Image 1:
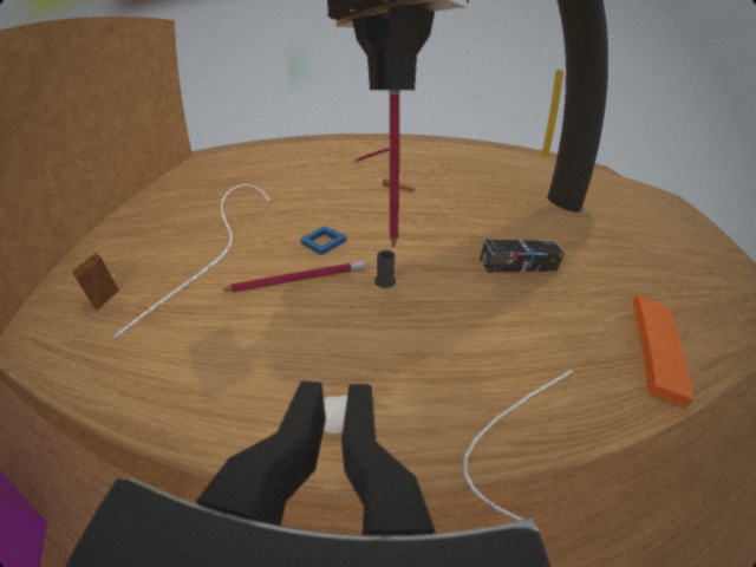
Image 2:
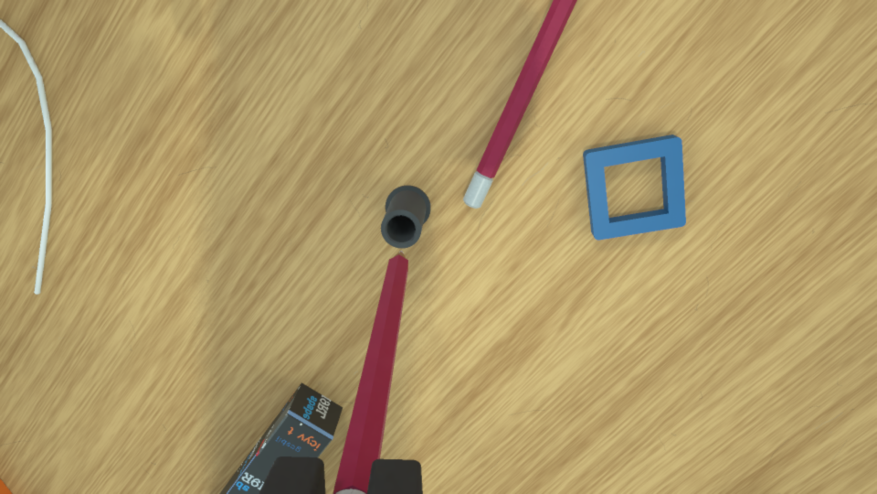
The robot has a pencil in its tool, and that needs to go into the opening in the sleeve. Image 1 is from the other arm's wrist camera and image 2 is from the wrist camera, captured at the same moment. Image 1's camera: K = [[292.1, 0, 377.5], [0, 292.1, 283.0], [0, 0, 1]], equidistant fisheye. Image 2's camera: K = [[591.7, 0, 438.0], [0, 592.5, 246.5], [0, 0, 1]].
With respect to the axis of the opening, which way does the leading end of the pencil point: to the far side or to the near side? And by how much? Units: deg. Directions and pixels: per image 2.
1° to the far side

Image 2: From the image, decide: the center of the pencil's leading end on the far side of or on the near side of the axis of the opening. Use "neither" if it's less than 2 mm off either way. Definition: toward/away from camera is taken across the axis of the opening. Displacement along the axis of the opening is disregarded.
Far side

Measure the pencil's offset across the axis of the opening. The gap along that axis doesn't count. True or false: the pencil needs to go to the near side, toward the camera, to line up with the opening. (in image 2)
True

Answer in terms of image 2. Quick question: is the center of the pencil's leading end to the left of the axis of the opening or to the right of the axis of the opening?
Right

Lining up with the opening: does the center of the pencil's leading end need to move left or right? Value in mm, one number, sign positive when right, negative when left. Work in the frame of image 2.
-3
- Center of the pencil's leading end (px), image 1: x=393, y=250
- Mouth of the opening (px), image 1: x=386, y=254
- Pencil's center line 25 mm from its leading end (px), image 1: x=394, y=225
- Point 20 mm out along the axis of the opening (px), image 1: x=386, y=235
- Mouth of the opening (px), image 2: x=400, y=229
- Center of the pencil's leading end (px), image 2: x=401, y=251
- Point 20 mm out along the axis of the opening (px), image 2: x=395, y=247
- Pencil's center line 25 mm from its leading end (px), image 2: x=396, y=276
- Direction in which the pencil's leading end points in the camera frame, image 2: [0.01, -0.35, 0.94]
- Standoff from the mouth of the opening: 1 mm
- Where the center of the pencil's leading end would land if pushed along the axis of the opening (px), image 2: x=401, y=250
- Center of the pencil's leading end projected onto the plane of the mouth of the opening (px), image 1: x=393, y=251
